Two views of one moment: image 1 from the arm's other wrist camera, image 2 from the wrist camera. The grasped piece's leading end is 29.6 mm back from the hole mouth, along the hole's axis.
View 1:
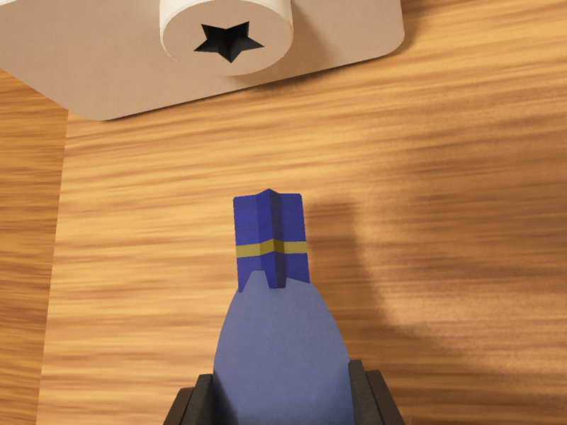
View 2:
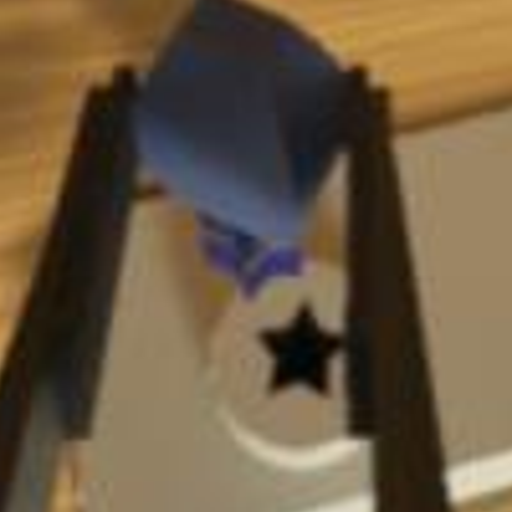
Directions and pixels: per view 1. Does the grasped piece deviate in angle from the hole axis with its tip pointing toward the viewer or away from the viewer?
Toward
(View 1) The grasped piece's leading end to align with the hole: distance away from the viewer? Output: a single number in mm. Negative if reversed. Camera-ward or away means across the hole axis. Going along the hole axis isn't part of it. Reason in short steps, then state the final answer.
View 1: tip at [266, 197], hole at [228, 42]
View 2: tip at [256, 253], hole at [302, 352]
Let g be the gap along the axis, d the offset away from view 1's camera, and s the offset to the right in view 1
s ≈ 4.9 mm
In view 1 it looks 25.3 mm out along the axis: 0.83 g + 0.56 d - 0.02 s = 25.3
In view 2 it looks 10.7 mm out along the axis: 0.29 g + 0.94 d + 0.16 s = 10.7
Solving: g = 29.7 mm, d = 1.4 mm
Final answer: -1.4
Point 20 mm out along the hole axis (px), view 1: [234, 143]
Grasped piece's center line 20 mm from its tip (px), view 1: [276, 317]
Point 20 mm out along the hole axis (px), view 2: [298, 299]
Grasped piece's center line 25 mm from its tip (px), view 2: [247, 157]
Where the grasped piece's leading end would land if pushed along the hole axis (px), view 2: [266, 336]
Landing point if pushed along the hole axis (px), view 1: [255, 45]
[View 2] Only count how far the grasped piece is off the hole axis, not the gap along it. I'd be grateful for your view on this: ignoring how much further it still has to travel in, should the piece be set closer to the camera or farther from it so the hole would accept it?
closer
